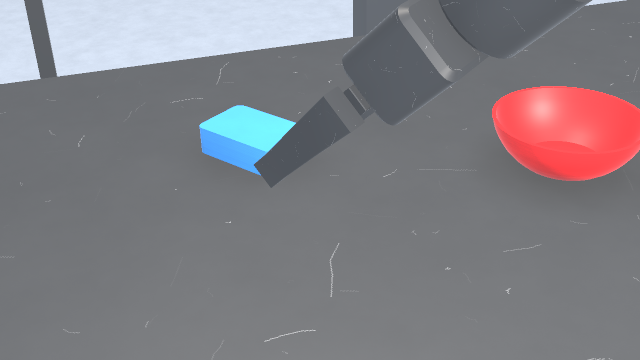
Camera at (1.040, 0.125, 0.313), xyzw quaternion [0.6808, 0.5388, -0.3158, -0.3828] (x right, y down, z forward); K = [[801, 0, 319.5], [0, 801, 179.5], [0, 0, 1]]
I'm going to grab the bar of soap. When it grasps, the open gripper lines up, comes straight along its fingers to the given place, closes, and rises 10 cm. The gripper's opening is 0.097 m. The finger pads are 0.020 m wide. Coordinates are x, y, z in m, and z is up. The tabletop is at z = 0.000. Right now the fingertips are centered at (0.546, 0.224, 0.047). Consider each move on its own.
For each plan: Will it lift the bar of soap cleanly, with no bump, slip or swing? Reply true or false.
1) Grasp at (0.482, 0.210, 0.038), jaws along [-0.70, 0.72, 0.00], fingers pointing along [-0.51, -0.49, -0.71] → false
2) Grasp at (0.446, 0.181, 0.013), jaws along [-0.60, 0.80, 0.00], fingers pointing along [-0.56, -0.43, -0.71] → true
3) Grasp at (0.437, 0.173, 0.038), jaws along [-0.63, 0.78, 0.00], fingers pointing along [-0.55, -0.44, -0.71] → false
